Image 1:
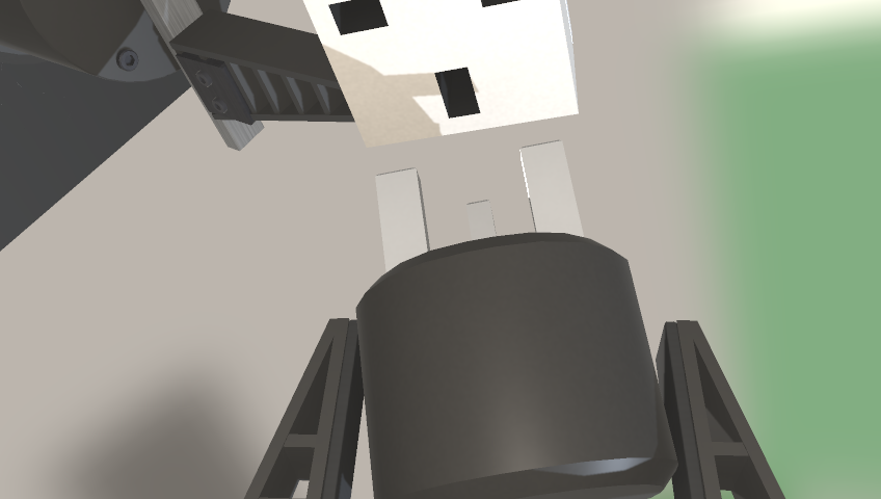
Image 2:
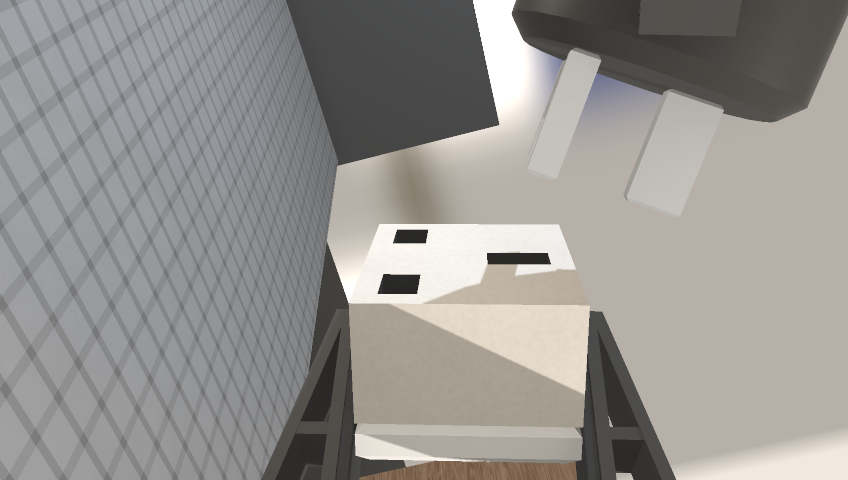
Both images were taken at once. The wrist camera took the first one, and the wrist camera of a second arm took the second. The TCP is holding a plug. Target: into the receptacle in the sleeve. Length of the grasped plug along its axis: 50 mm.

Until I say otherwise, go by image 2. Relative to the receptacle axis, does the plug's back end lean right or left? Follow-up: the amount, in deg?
Right, 19°

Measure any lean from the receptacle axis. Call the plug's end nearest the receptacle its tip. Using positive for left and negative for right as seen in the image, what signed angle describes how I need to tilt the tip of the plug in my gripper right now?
-19°

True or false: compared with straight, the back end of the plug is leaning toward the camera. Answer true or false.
false

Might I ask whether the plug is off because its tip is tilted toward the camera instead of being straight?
Yes

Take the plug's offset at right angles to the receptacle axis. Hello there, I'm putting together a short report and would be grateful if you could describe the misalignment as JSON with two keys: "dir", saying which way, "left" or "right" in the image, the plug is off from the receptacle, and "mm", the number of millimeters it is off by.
{"dir": "right", "mm": 19.2}

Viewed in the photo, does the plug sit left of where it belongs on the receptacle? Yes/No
No

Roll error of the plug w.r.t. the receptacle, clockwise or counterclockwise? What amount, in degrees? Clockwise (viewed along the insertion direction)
Clockwise, 6°

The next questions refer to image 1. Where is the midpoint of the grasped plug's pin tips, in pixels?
(475, 190)

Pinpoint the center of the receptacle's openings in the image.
(446, 54)

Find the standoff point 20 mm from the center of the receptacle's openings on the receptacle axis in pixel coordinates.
(438, 141)

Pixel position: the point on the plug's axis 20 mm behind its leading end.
(494, 305)

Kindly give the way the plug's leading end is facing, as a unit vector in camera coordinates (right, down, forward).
[-0.13, -0.91, 0.40]

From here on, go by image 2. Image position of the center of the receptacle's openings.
(468, 258)

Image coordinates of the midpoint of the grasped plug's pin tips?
(600, 190)

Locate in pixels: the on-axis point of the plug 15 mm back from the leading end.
(639, 92)

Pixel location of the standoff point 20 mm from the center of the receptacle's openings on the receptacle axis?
(468, 126)

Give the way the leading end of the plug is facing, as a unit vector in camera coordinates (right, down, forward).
[-0.32, 0.93, 0.20]

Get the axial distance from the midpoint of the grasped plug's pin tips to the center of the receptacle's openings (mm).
10.4 mm

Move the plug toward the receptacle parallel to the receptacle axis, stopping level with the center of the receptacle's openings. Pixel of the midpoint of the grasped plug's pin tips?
(596, 257)

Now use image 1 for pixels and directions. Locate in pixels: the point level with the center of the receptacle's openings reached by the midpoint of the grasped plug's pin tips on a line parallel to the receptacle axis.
(477, 147)

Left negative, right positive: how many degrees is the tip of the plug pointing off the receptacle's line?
-11°

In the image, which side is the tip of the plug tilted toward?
Left
